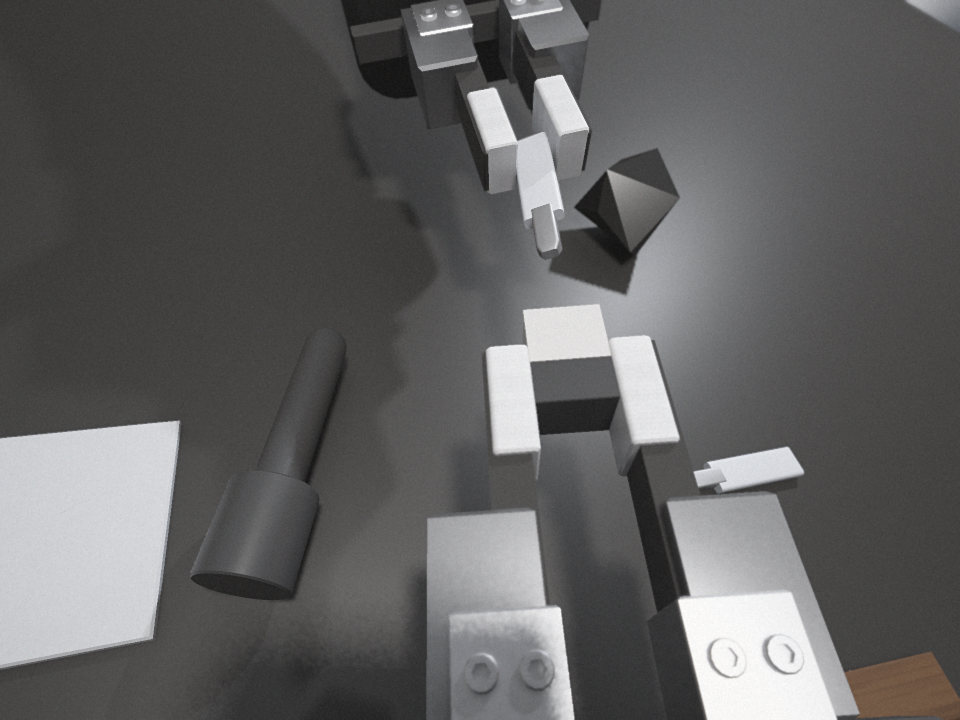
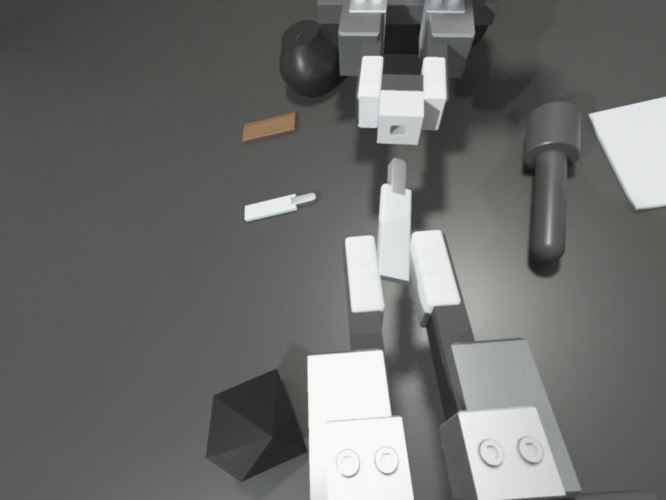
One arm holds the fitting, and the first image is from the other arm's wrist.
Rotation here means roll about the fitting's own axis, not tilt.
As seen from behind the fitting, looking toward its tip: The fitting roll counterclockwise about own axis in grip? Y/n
No
